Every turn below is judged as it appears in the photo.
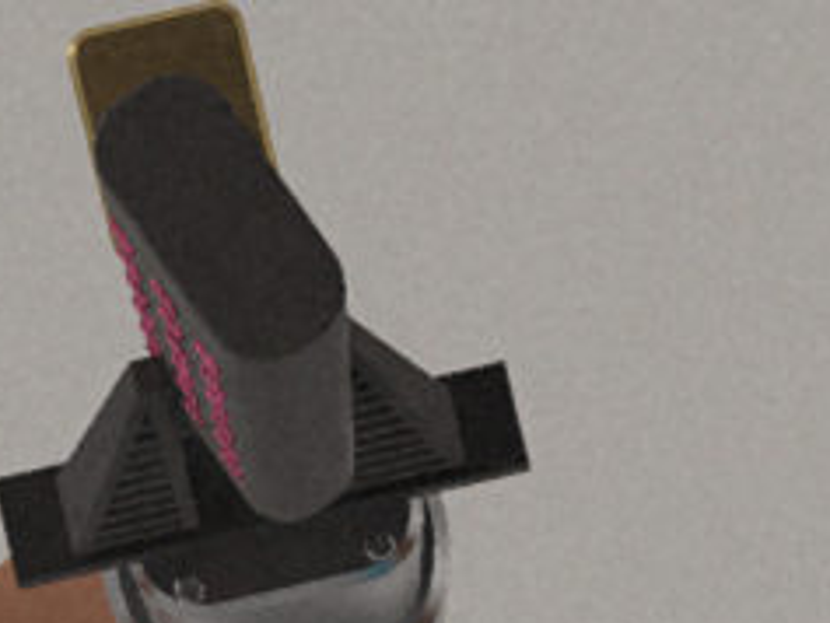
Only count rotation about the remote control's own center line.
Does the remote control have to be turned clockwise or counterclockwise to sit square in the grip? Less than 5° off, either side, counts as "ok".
clockwise
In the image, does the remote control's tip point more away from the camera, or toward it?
toward
